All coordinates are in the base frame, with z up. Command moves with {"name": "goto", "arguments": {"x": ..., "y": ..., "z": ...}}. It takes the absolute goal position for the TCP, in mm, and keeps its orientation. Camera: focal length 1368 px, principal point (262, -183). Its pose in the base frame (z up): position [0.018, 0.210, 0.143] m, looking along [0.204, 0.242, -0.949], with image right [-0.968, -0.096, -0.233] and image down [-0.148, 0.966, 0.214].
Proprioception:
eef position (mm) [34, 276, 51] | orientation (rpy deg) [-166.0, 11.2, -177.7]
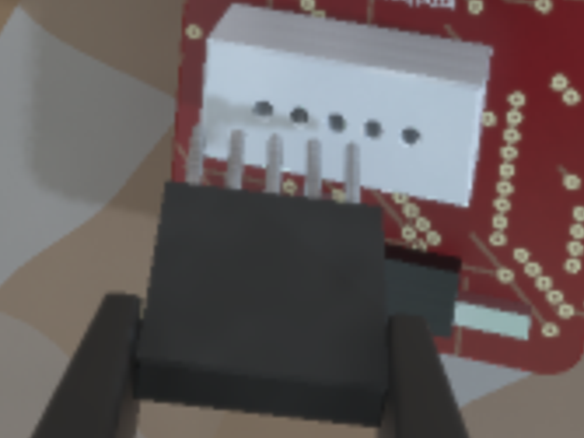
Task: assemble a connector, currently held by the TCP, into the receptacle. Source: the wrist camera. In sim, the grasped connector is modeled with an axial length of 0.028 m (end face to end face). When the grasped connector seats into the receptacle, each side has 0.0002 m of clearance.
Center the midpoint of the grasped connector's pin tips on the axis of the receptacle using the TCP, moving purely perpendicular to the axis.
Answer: {"name": "goto", "arguments": {"x": 29, "y": 276, "z": 51}}
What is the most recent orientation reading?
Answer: [-166.0, 11.2, -177.7]
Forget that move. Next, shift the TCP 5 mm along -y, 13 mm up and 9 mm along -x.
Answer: {"name": "goto", "arguments": {"x": 25, "y": 271, "z": 64}}
